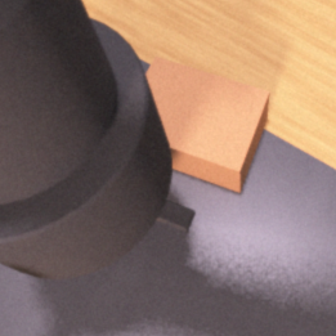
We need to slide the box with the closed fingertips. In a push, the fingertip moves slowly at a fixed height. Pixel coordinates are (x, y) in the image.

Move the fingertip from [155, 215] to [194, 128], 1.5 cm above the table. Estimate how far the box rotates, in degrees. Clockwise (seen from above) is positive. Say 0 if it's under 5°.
0
